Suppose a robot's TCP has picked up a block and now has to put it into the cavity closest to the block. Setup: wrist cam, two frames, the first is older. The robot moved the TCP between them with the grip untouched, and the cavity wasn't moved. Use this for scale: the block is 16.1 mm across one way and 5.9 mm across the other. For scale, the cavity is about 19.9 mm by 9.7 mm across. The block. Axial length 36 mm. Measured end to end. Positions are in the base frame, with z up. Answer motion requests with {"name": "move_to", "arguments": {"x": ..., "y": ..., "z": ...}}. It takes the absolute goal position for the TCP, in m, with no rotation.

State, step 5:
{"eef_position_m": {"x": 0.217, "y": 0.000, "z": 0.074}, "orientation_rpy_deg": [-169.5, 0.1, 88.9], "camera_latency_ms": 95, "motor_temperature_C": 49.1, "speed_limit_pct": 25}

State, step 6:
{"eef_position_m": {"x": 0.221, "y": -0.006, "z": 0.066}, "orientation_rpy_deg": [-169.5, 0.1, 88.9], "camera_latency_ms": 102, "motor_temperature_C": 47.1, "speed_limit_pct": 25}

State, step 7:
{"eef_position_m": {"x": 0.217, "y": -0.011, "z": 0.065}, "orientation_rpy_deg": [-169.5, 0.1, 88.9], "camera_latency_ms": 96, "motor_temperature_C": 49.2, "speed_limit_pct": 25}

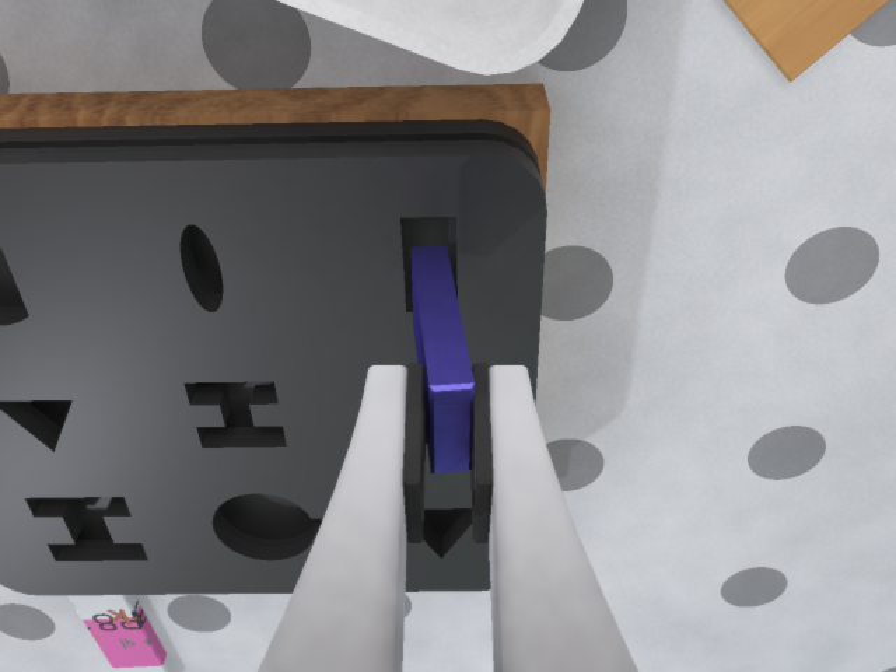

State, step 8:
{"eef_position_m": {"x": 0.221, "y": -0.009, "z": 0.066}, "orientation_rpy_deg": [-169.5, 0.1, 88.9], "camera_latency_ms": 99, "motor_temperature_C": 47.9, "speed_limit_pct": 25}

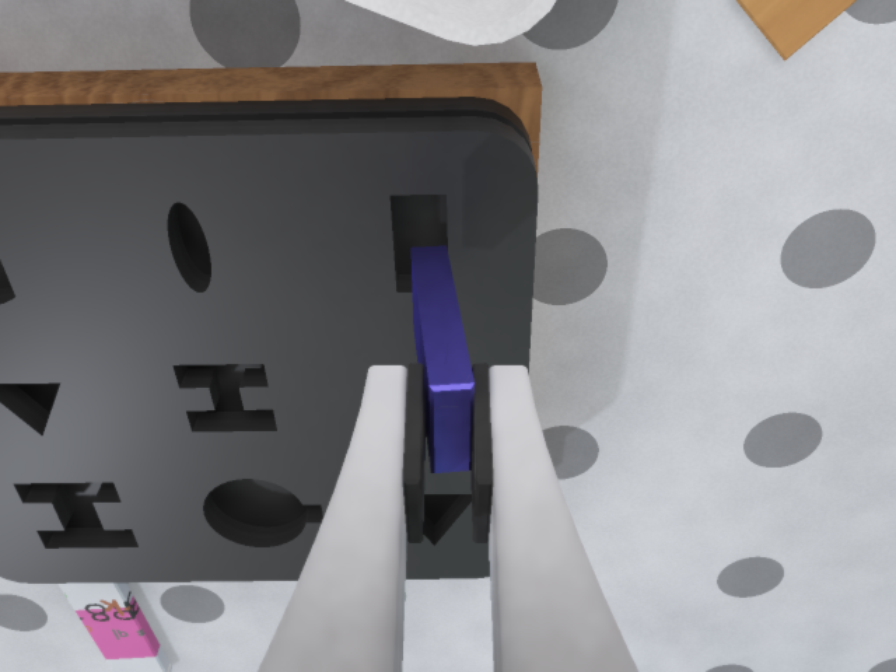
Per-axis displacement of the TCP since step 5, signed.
{"x": 0.004, "y": -0.009, "z": -0.008}
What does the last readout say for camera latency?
99 ms
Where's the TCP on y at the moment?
-0.009
